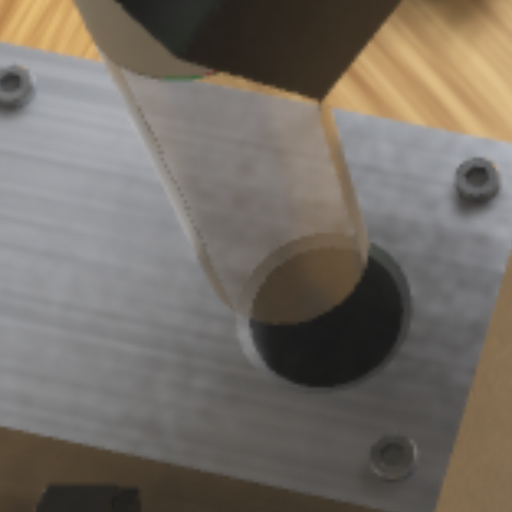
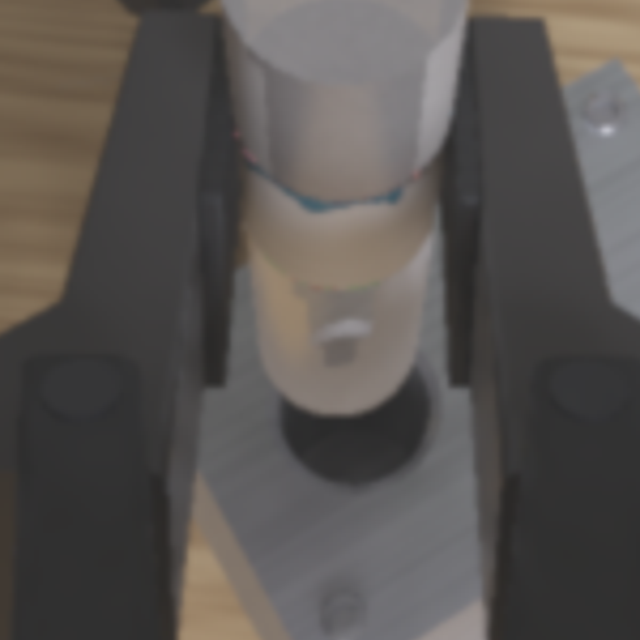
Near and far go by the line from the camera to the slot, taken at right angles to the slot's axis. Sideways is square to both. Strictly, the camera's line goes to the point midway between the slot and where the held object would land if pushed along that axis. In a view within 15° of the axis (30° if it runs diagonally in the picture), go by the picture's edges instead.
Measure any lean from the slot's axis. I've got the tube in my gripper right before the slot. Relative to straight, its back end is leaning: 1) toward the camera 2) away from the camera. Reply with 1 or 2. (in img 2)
1

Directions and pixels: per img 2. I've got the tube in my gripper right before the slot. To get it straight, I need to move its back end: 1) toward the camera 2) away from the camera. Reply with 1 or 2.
2

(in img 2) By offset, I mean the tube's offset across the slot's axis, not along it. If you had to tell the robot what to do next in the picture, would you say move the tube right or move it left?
I'd say move it right.

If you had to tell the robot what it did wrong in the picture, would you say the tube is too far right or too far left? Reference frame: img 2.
I'd say it's too far left.

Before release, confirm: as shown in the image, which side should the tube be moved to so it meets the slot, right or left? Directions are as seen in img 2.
Right

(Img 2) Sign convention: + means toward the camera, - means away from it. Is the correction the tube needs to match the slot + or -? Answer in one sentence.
The correction is +.

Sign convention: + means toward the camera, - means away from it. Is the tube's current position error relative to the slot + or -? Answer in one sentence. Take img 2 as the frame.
The error is -.

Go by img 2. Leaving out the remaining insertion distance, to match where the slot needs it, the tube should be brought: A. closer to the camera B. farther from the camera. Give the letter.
A
